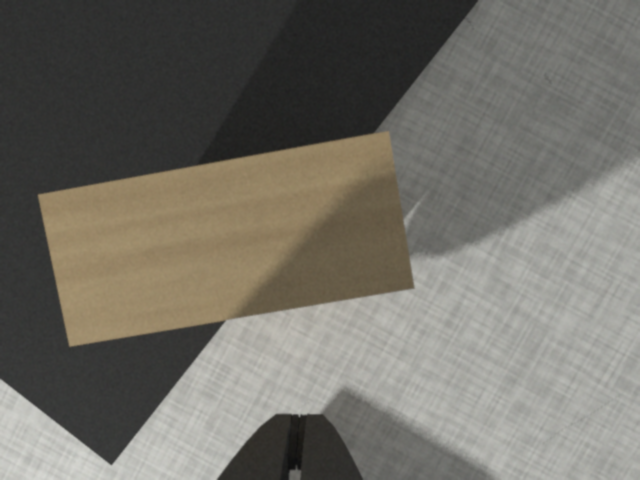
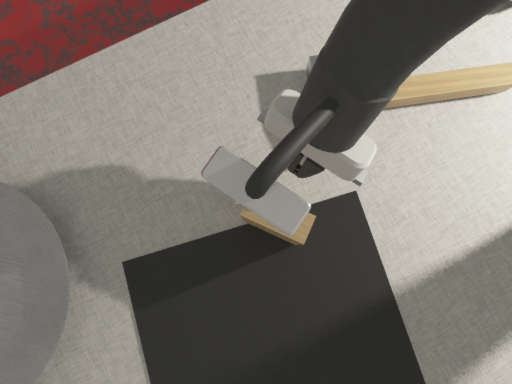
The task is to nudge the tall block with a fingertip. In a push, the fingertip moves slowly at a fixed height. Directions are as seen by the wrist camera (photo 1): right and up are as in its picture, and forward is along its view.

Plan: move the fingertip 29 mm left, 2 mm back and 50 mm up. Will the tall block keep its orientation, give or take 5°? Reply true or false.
false
